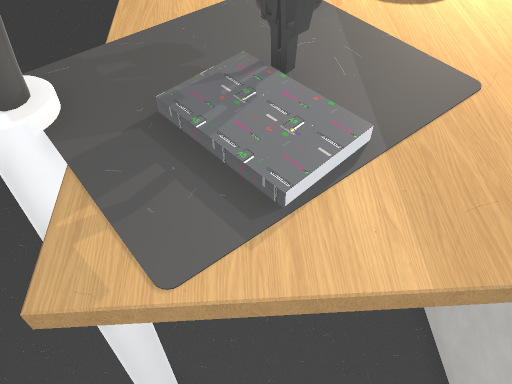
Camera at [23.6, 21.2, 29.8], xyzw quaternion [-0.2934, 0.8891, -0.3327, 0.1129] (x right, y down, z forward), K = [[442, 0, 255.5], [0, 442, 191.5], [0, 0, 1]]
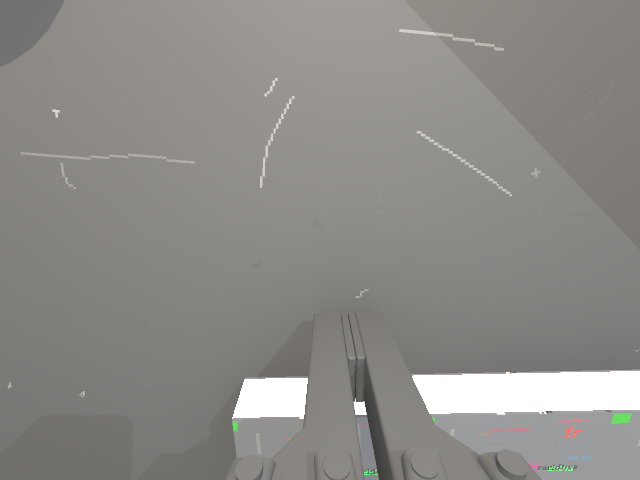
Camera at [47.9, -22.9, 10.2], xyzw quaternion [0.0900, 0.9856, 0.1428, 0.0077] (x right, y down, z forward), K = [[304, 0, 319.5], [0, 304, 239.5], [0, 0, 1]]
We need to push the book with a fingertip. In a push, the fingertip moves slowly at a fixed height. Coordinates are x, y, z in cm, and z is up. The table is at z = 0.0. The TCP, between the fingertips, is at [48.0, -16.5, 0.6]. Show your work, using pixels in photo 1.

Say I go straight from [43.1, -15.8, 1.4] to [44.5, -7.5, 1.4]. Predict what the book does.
Center of mass: [260, 118]
Path: [316, 78] to [261, 112]
Looking along the push, its line passes 0.2 cm right of the center of mass.
That leaves almost no lever to turn it.
Answer: It slides along with almost no turn.
